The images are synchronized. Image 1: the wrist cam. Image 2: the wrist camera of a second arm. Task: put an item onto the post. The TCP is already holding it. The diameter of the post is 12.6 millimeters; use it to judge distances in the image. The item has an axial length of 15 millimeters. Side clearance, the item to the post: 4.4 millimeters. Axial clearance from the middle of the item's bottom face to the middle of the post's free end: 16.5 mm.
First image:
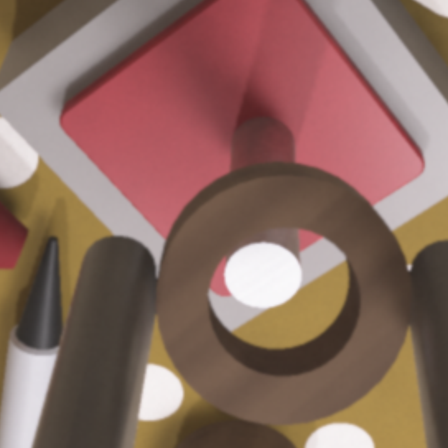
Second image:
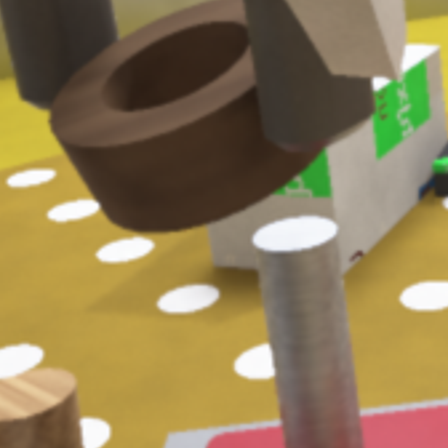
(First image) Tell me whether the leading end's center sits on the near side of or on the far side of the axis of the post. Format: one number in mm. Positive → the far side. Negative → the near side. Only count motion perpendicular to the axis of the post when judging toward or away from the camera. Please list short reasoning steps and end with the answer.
The first image: leading end at (277, 280), post at (263, 275)
The second image: leading end at (222, 149), post at (295, 233)
Let g be the gap along the axis, d the offset away from the first image's camera, and s the offset to the right in the first image
s ≈ 2.4 mm
In the first image it looks 0.7 mm out along the axis: 0.54 g + 0.84 d - 0.01 s = 0.7
In the second image it looks 13.3 mm out along the axis: 0.93 g + 0.27 d + 0.25 s = 13.3
Solving: g = 16.5 mm, d = -9.7 mm
Answer: -9.7
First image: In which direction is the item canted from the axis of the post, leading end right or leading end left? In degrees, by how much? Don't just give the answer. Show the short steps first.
Leading end at (277, 280)
10 mm back along its center line: (282, 295)
If it were straight, that would be at (278, 317)
The difference has a component of 3.9 px right
At about 6.95 px/mm, that's 3.9 / 6.95 = 0.6 mm
Its tail end leans asin(0.6 / 10) = 3° that way, so its leading end points left
Answer: Left, 3 deg
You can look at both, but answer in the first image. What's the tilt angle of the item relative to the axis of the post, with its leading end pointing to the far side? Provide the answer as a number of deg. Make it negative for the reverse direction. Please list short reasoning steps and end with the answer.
Leading end at (277, 280)
10 mm back along its center line: (282, 295)
If it were straight, that would be at (278, 317)
The difference has a component of 19.7 px to the near side
At about 5.76 px/mm, that's 19.7 / 5.76 = 3.4 mm
Its tail end leans asin(3.4 / 10) = 20° that way, so its leading end points to the far side
Answer: 20
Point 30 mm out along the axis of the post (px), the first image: (262, 386)
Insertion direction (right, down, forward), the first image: [0.01, -0.55, 0.83]
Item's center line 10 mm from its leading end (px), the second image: (191, 91)
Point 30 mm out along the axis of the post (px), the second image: (268, 41)
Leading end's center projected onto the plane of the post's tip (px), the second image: (239, 256)
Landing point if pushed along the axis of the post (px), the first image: (277, 224)
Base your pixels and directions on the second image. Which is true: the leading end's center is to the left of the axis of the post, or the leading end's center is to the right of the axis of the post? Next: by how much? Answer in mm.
Left, 8.5 mm
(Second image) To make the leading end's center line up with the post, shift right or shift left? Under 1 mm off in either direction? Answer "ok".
Right
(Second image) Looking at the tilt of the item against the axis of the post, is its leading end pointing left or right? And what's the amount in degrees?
Right, 16 deg
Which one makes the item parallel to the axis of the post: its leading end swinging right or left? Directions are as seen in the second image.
Left
